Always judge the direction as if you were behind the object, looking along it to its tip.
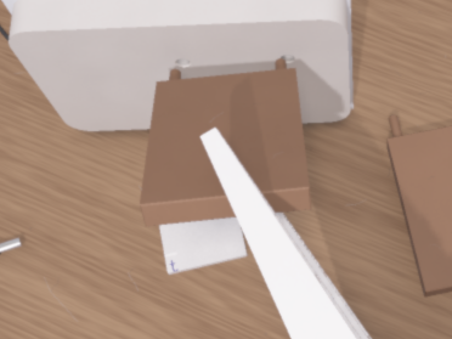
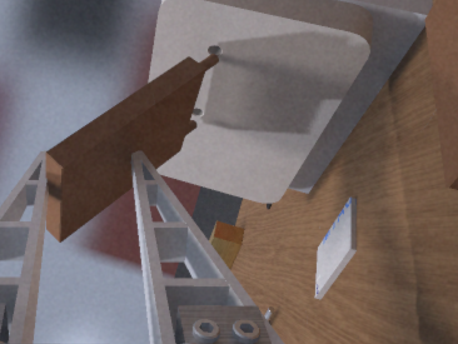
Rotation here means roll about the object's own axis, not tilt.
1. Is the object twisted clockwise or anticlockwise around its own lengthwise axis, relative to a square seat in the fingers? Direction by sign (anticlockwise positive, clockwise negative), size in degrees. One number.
-5

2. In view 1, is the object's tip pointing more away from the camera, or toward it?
away

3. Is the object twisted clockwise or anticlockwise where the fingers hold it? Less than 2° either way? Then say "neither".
clockwise
